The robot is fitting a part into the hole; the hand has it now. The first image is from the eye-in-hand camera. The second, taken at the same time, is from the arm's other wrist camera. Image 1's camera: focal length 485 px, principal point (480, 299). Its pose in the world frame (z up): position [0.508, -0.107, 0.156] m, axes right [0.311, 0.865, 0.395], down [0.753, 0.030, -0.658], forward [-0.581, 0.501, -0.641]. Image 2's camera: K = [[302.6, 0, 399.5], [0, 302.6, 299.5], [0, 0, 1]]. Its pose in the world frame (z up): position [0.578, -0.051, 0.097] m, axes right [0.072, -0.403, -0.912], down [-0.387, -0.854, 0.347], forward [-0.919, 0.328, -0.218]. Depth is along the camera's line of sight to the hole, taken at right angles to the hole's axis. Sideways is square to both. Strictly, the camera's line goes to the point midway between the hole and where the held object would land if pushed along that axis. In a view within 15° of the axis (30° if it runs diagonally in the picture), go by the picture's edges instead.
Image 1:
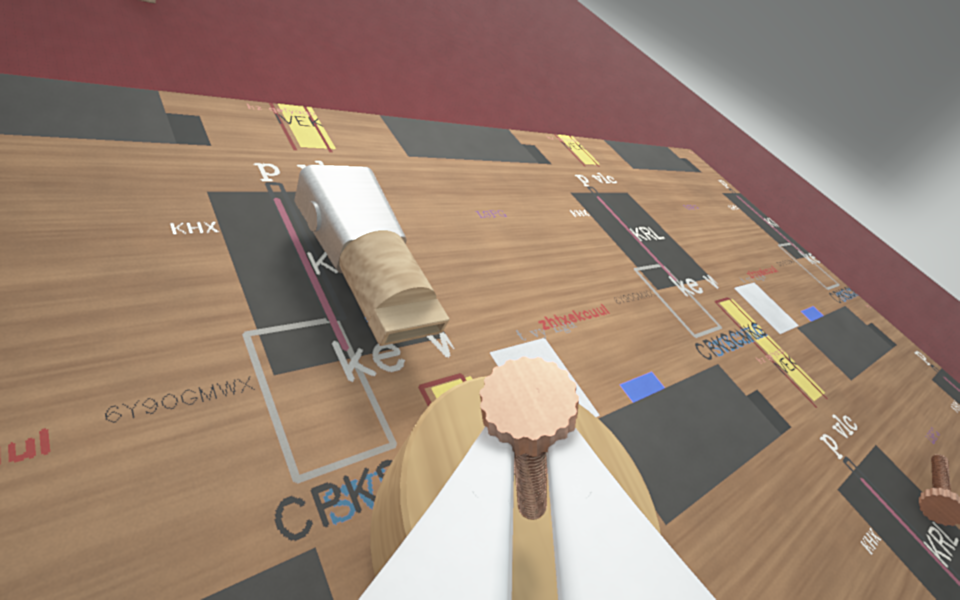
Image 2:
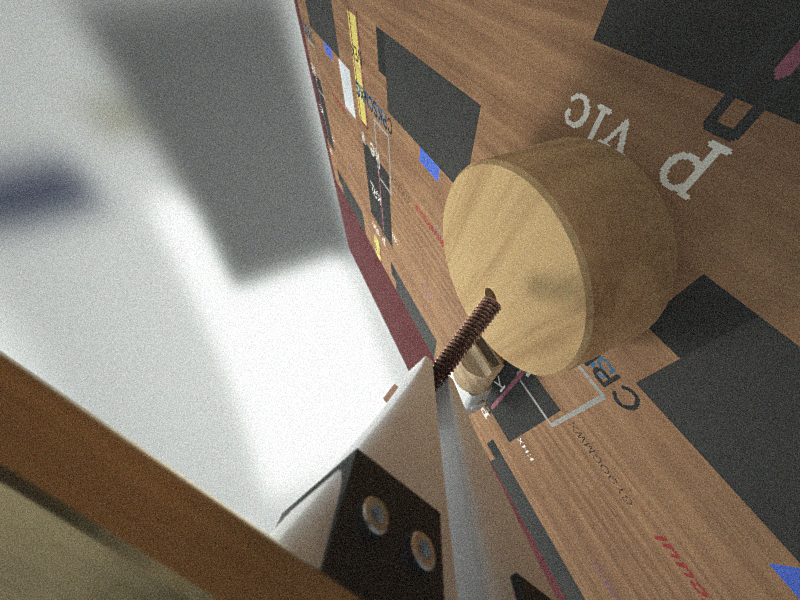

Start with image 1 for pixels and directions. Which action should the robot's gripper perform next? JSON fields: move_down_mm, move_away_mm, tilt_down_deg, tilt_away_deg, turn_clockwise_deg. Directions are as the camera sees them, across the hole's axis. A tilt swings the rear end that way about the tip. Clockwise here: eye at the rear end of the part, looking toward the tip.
{"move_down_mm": -11.6, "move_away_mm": 12.1, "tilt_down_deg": 19, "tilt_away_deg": 21, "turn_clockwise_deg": 0}
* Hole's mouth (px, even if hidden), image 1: (515, 462)
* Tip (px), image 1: (532, 505)
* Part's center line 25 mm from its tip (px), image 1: (530, 460)
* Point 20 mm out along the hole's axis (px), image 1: (547, 430)
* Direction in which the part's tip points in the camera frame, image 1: [0.09, 0.72, 0.69]
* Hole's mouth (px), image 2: (490, 296)
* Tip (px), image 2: (492, 302)
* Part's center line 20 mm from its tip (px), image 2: (459, 345)
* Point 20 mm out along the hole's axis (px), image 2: (449, 313)
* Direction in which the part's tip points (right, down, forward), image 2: [0.64, -0.75, 0.19]
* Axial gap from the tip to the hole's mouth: 9.1 mm
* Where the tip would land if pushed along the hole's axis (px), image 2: (513, 294)
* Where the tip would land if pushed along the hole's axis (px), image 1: (517, 518)
